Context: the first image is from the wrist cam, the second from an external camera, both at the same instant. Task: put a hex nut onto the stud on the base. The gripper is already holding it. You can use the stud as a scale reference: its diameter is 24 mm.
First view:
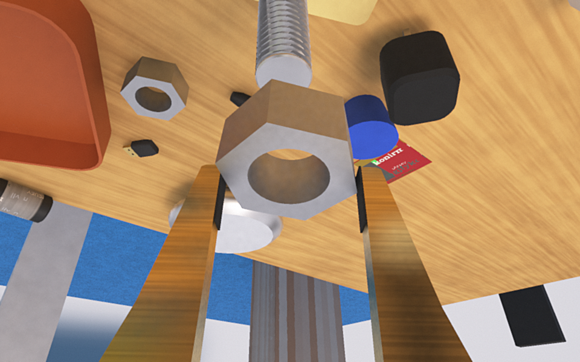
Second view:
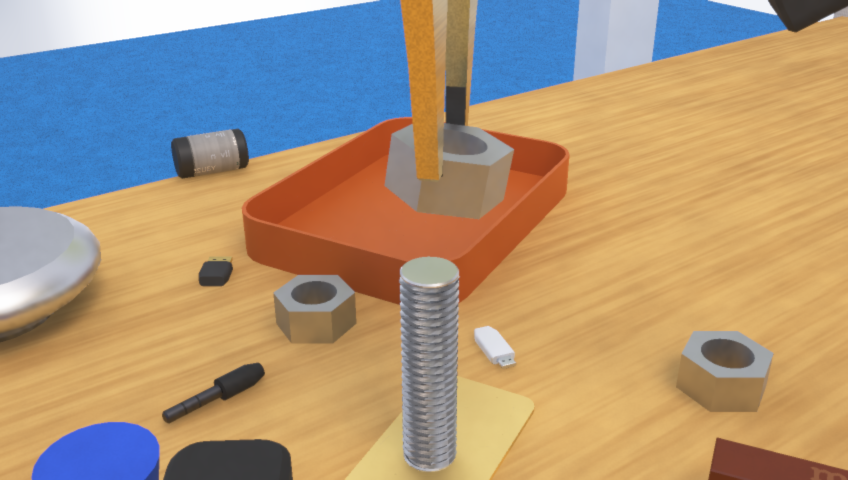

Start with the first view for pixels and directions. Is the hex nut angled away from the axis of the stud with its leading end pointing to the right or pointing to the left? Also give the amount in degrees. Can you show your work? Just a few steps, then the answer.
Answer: Leading end at [290, 133]
20 mm back along its center line: [288, 177]
If it were straight, that would be at [291, 183]
The difference has a component of 3.1 px to the left
At about 3.28 px/mm, that's 3.1 / 3.28 = 0.9 mm
Its tail end leans asin(0.9 / 20) = 3° that way, so its leading end points to the right
=> 3° right
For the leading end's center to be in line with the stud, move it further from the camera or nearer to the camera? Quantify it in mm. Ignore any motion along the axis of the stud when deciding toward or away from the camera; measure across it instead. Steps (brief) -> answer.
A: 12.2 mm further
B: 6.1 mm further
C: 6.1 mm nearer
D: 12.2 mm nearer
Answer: The first view: leading end at [290, 133], stud at [283, 79]
The second view: leading end at [444, 193], stud at [429, 270]
Let g be the gap along the axis, d the offset away from the first view's camera, and s the offset to the right in the first view
s ≈ 2.2 mm
In the first view it looks 17.9 mm out along the axis: 0.66 g + 0.75 d - 0.01 s = 17.9
In the second view it looks 5.5 mm across the axis (right is positive): -0.98 d - 0.2 s = 5.5
Solving: g = 34.0 mm, d = -6.1 mm
=> B
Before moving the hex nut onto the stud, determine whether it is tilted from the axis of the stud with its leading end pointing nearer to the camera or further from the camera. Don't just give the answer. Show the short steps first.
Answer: Leading end at [290, 133]
20 mm back along its center line: [288, 177]
If it were straight, that would be at [291, 183]
The difference has a component of 5.2 px nearer to the camera
At about 1.79 px/mm, that's 5.2 / 1.79 = 2.9 mm
Its tail end leans asin(2.9 / 20) = 8° that way, so its leading end points further from the camera
=> Further
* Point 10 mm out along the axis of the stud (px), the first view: [284, 96]
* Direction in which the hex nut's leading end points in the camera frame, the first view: [0.03, -0.75, 0.66]
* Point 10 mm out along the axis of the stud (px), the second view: [429, 247]
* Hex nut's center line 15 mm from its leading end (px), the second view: [450, 155]
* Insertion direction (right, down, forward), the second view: [0.00, 0.89, 0.46]
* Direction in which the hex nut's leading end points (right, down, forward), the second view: [-0.15, 0.88, 0.44]
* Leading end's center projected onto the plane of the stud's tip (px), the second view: [443, 274]
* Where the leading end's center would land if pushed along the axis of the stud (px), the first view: [289, 66]
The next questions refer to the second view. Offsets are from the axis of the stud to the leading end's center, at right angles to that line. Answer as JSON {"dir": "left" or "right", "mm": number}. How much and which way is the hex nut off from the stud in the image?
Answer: {"dir": "right", "mm": 5.5}
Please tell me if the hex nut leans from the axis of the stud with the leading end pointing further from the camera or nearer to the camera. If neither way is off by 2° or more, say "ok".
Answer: ok
